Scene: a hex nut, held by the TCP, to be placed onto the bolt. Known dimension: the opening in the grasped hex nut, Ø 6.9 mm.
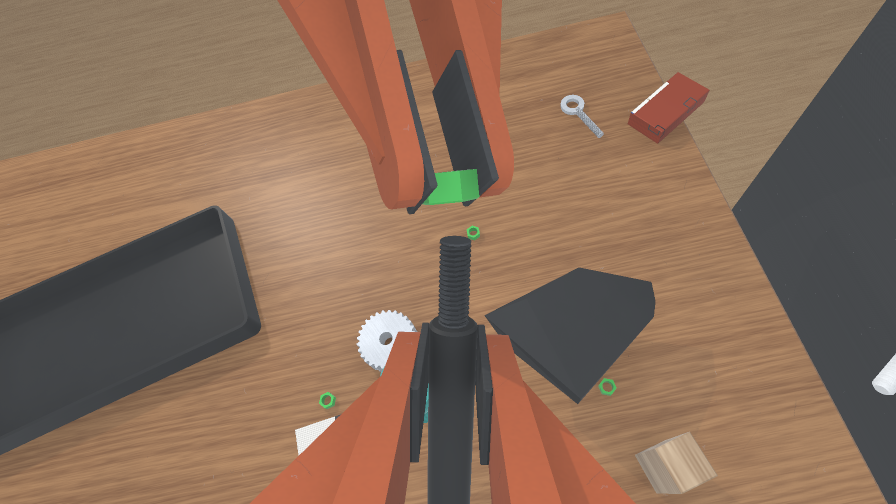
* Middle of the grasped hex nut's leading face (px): [447, 201]
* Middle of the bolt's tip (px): [455, 239]
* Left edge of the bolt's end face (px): [439, 239]
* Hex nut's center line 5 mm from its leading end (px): [445, 172]
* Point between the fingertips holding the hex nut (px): [451, 197]
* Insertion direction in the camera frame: [-0.02, 0.95, 0.31]
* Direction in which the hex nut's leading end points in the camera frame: [0.10, 0.98, 0.17]
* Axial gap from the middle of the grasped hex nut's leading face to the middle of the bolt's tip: 7.3 mm
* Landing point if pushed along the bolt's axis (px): [447, 241]
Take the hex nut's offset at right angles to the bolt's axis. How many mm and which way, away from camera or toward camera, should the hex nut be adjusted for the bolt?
1.1 mm away from the camera.
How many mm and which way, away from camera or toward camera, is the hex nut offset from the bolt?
1.1 mm toward the camera.
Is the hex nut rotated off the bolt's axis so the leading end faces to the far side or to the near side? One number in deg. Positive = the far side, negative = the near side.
-8
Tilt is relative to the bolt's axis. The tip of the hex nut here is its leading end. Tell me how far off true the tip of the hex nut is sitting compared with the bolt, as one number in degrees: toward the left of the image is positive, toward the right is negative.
-7°
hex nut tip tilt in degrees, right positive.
7
